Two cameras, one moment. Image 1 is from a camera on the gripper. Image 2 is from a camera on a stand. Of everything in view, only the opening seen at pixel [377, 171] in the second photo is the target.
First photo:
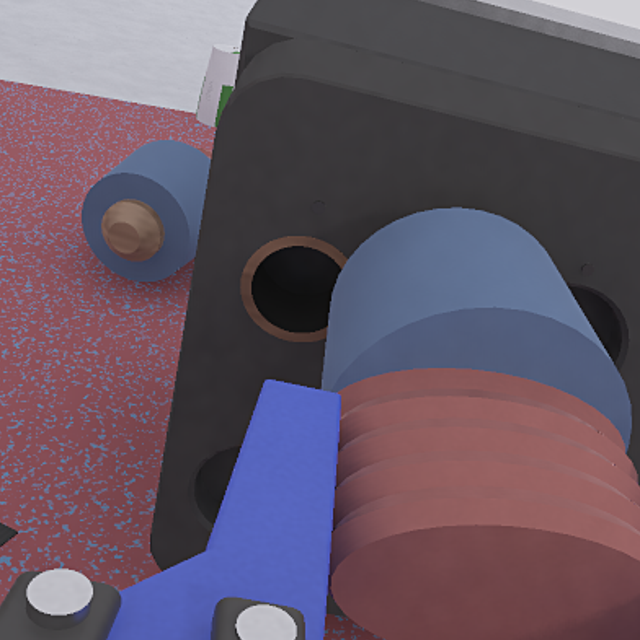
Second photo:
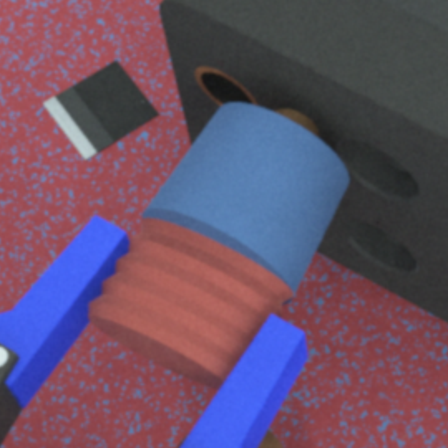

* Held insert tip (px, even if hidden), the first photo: (440, 289)
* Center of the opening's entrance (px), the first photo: (556, 347)
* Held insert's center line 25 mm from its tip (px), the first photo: (460, 378)
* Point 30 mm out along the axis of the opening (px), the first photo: (590, 454)
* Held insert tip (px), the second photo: (299, 121)
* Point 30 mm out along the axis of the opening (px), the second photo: (310, 270)
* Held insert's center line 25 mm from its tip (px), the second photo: (247, 206)
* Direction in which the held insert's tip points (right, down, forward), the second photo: [0.44, -0.79, 0.42]
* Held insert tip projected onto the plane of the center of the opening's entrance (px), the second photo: (300, 119)
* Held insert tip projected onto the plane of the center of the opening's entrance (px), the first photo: (440, 287)
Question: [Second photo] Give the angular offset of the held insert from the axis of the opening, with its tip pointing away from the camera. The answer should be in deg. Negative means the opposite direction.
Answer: -1
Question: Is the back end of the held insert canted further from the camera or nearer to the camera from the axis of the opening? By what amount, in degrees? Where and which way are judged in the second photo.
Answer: 1 deg further
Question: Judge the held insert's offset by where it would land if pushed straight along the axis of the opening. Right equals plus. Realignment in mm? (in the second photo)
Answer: 22.4 mm
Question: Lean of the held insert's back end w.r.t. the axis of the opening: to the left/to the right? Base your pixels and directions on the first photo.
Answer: Right
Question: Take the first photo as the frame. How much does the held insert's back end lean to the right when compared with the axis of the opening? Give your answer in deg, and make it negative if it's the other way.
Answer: 2
